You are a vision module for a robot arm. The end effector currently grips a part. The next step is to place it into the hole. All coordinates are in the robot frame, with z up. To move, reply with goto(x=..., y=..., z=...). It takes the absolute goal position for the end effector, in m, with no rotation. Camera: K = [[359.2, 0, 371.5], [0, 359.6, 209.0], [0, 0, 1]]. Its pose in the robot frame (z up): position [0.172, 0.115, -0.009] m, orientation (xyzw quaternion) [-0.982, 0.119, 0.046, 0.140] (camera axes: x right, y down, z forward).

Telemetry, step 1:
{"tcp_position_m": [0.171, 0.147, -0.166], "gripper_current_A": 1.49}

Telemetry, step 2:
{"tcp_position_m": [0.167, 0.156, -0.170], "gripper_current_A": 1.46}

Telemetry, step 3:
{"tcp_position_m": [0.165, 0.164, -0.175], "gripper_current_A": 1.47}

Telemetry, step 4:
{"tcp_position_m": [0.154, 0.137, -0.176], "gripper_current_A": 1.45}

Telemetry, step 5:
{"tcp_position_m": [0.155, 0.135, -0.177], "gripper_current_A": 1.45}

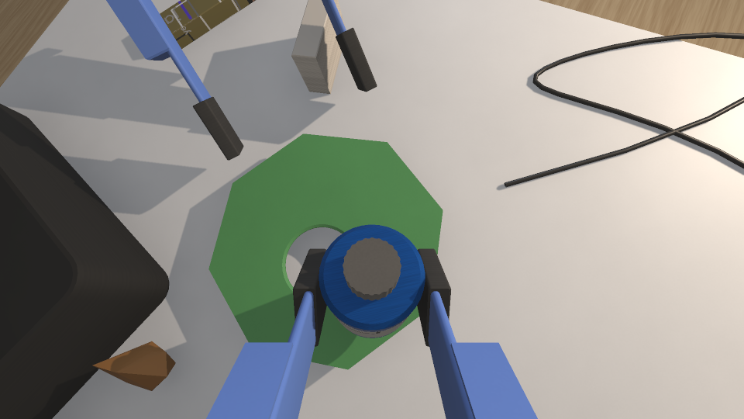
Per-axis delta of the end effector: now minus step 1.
[-0.016, -0.012, -0.011]
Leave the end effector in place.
goto(x=0.155, y=0.135, z=-0.177)
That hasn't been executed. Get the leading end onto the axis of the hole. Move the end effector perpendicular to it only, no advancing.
goto(x=0.128, y=0.162, z=-0.177)
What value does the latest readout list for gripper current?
1.45 A
